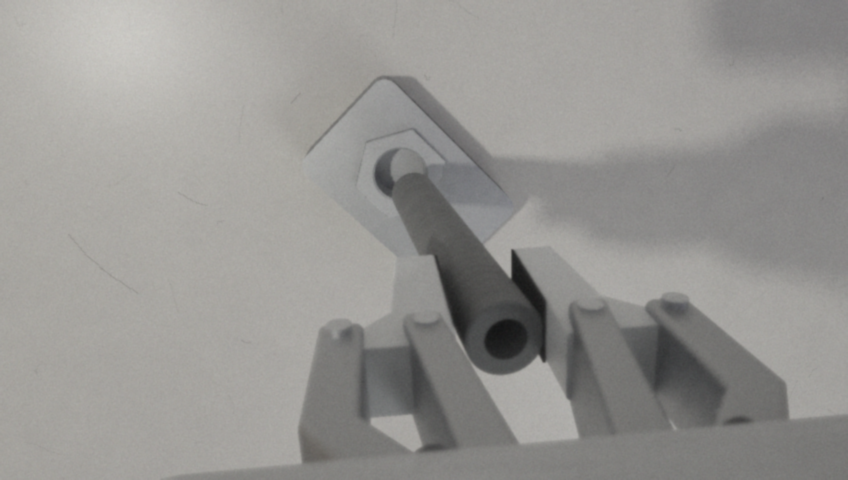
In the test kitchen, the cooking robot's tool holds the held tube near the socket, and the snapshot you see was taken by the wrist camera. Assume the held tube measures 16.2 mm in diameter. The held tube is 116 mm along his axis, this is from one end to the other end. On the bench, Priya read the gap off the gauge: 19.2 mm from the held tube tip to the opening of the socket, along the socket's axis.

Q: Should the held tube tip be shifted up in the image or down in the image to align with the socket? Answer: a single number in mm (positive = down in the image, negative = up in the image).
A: -2.9
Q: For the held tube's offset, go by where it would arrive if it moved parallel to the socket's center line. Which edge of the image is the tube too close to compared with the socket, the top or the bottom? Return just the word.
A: bottom
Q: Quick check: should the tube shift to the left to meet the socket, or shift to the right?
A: It should shift to the left.
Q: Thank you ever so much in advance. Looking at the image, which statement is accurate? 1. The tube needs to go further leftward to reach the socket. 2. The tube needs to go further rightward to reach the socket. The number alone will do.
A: 1
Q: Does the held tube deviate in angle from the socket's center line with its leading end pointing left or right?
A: left
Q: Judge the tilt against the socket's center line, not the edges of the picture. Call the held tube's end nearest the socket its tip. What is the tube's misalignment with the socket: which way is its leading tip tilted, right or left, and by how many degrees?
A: Left, 5 degrees
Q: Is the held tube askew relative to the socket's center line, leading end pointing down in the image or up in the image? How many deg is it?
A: 0°
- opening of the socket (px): x=400, y=175
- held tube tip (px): x=413, y=194
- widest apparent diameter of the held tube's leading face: 44 px
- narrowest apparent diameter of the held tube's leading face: 42 px
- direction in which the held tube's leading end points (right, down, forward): [-0.16, -0.30, 0.94]
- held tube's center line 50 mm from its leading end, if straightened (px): x=424, y=237
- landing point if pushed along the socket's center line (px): x=410, y=181
